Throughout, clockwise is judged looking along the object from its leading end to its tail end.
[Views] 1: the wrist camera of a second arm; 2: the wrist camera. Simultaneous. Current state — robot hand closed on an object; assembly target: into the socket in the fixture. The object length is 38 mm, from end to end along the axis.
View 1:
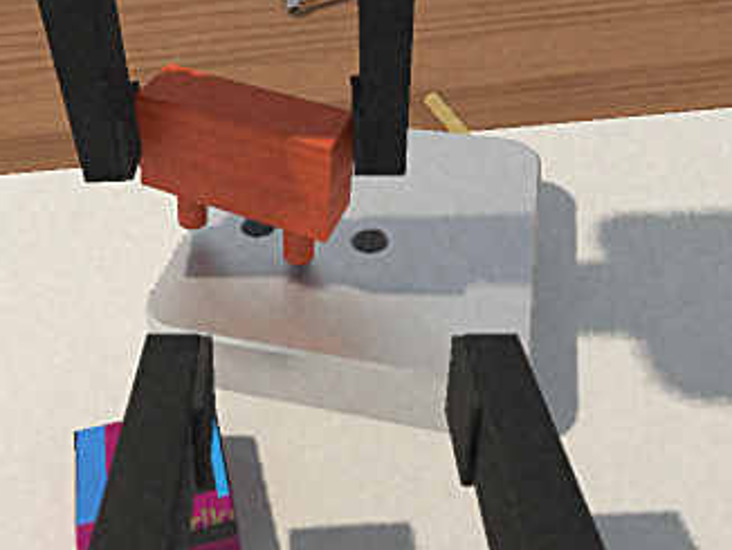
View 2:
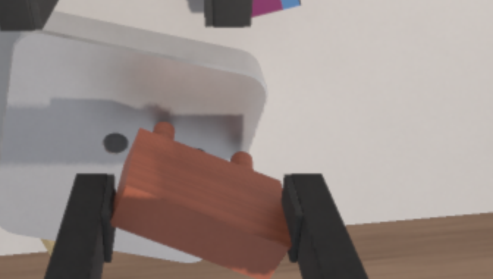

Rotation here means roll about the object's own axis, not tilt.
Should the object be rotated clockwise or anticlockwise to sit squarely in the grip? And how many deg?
Clockwise, 21°
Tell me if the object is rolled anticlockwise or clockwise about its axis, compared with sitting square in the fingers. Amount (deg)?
Anticlockwise, 21°
